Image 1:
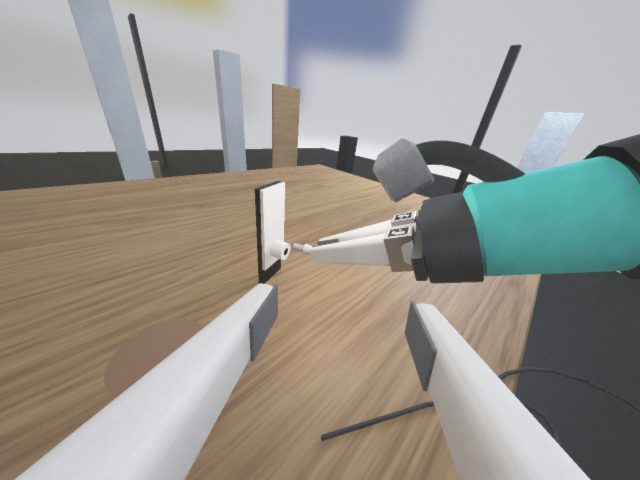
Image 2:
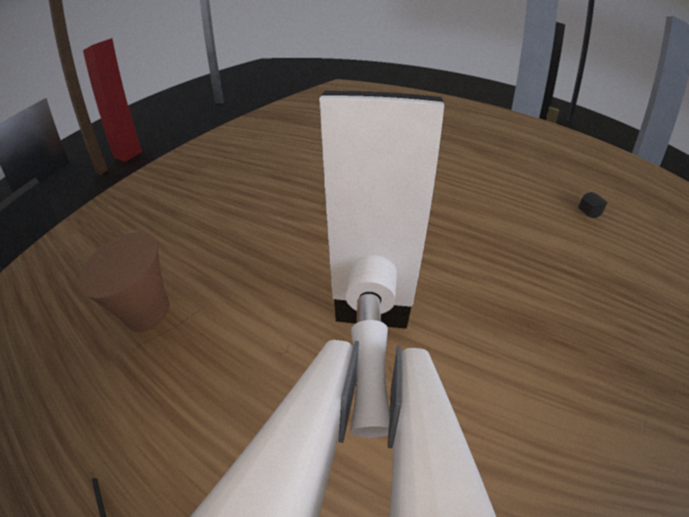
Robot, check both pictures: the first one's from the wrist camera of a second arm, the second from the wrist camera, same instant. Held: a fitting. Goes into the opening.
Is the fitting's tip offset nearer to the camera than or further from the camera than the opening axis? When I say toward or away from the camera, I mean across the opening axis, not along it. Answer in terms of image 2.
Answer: nearer
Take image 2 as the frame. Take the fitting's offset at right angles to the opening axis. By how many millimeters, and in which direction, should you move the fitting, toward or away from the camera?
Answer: 9.3 mm away from the camera
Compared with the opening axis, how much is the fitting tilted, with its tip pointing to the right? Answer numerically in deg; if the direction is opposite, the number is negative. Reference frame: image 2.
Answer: -8
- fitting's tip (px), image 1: (294, 246)
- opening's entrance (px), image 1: (285, 251)
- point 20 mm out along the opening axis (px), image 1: (304, 258)
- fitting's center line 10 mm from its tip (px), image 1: (304, 249)
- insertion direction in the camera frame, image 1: [-0.90, -0.28, 0.33]
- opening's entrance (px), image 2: (370, 299)
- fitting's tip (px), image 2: (368, 300)
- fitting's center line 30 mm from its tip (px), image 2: (371, 399)
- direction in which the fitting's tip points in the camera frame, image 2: [0.02, -0.70, 0.71]
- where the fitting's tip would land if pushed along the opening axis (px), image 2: (371, 279)
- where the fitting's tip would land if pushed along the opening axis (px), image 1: (286, 243)
